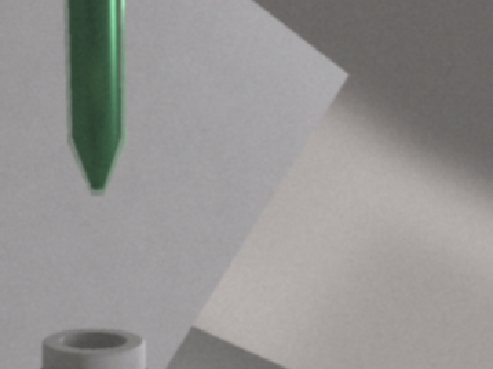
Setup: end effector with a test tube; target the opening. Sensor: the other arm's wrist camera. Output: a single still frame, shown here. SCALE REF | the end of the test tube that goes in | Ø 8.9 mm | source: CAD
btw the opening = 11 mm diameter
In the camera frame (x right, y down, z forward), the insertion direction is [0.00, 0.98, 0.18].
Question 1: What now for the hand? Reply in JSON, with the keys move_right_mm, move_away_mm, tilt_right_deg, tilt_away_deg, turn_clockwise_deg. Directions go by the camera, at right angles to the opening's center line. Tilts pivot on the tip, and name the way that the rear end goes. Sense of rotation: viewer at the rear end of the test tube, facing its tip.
{"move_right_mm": -0.6, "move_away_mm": 0.4, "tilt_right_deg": 1, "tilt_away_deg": 1, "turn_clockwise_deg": 0}
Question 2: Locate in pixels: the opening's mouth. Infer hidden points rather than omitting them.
[93, 340]
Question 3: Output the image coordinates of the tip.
[97, 194]
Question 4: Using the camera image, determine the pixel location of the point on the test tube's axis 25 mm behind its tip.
[94, 25]
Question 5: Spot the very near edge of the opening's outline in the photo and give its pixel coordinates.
[93, 349]
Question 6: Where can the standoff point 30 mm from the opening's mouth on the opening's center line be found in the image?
[93, 152]
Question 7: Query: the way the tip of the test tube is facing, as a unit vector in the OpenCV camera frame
[0.02, 0.98, 0.20]
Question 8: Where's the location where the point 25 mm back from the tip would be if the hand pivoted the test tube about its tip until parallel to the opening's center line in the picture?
[97, 26]
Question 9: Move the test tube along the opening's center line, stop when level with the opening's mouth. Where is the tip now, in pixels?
[97, 340]
